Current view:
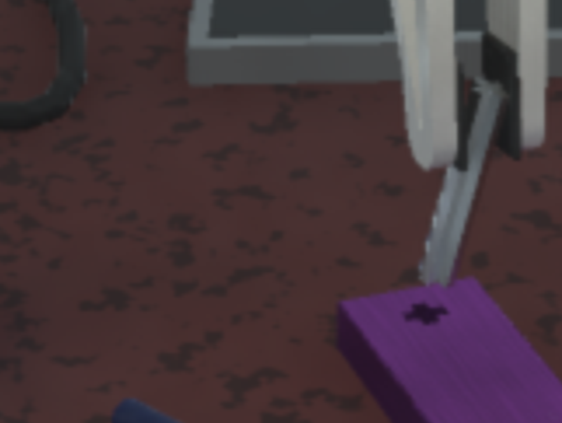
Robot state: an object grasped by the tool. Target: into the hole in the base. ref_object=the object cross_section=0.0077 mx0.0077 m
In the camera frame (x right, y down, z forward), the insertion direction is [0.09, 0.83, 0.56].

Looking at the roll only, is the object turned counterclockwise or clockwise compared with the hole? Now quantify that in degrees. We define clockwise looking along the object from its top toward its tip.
Can't tell exactly from this view: somewhere between 8.0 degrees clockwise and 34.0 degrees counterclockwise. I'd look again from closer, or from another side.
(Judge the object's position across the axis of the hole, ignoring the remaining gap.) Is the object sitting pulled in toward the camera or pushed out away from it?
Pulled in toward the camera, 5.5 mm.
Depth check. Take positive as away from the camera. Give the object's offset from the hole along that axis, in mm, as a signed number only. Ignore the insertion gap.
-5.5
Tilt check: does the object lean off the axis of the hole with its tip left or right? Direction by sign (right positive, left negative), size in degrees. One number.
-13.4
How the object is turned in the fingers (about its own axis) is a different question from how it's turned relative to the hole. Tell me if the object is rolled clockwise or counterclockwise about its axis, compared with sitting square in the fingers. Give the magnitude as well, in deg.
Can't tell exactly from this view: somewhere between 6.0 degrees counterclockwise and 47.0 degrees counterclockwise. I'd look again from closer, or from another side.
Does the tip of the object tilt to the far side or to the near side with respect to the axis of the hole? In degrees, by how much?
0.4 degrees to the far side
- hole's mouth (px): (425, 313)
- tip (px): (436, 277)
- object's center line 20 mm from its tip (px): (462, 188)
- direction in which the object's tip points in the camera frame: [-0.13, 0.80, 0.59]
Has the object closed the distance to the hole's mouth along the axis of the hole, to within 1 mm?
no
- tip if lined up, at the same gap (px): (425, 264)
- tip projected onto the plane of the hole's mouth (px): (435, 327)
